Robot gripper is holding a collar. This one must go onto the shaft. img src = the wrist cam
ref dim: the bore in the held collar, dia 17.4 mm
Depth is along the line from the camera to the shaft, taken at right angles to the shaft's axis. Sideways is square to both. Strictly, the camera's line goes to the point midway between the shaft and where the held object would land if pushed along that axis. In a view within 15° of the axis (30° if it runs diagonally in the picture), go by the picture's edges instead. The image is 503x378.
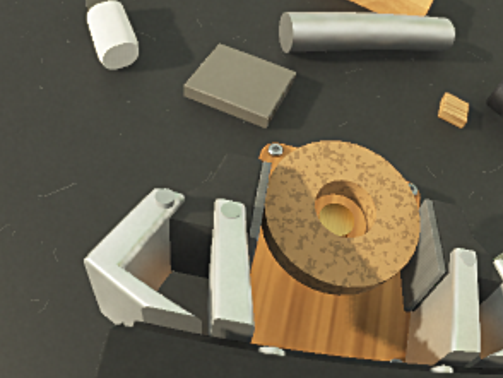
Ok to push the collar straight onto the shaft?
Yes. It's lined up and straight, so push it straight on.

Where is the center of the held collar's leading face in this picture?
(337, 221)

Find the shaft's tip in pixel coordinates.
(337, 219)

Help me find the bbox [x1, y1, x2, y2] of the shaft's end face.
[319, 203, 354, 235]

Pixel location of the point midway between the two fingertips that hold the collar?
(340, 205)

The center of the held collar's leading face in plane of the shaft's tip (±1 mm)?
yes

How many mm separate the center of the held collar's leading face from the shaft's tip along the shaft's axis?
1.0 mm

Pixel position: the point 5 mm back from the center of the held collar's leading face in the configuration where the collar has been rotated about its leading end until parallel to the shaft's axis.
(342, 212)

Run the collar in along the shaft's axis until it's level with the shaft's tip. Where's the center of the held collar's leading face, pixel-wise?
(336, 222)
